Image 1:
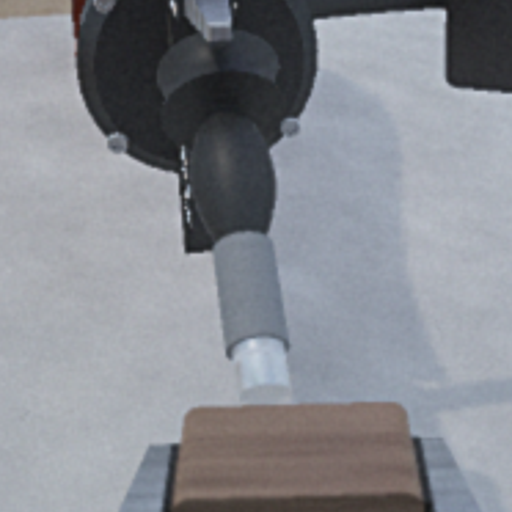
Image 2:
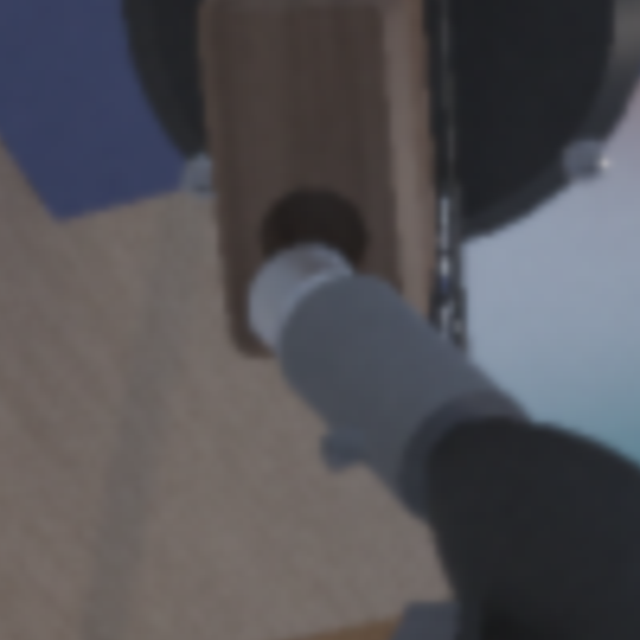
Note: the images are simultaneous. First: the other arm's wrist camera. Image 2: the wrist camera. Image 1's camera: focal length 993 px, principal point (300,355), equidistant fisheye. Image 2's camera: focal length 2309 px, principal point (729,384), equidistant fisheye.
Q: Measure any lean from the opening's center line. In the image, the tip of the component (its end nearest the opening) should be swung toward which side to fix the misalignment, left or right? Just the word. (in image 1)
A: left
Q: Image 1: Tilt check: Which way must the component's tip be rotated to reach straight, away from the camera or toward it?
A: The tip must be rotated 30° toward the camera.
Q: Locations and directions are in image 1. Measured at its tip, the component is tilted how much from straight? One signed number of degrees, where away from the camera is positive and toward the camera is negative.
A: +30°
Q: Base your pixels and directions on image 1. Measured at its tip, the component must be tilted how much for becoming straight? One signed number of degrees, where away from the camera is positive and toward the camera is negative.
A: -30°
